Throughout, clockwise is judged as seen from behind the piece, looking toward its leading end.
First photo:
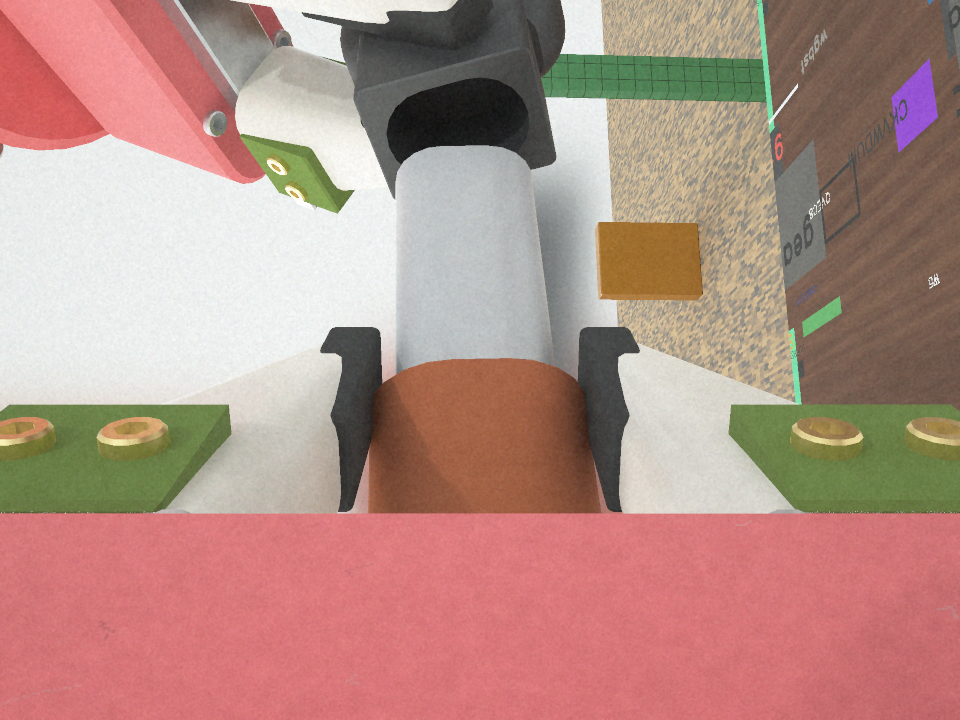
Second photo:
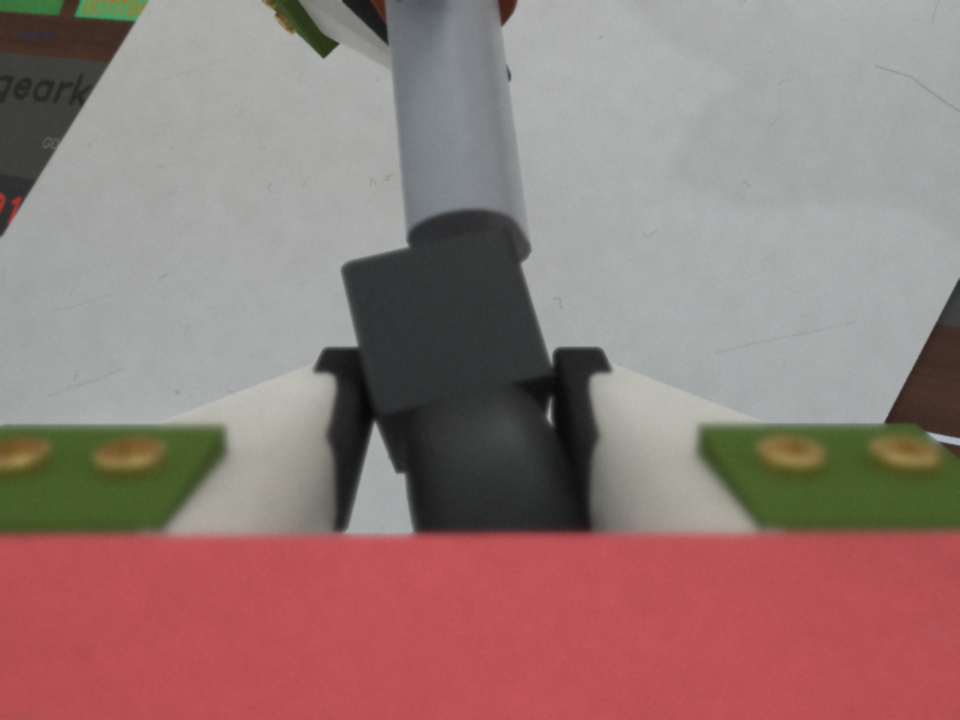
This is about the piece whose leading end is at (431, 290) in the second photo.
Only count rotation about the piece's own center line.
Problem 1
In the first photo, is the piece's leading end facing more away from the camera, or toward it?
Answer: toward
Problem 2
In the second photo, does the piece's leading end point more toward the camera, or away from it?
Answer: away
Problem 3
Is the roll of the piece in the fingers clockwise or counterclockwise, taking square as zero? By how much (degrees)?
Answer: counterclockwise, 2°
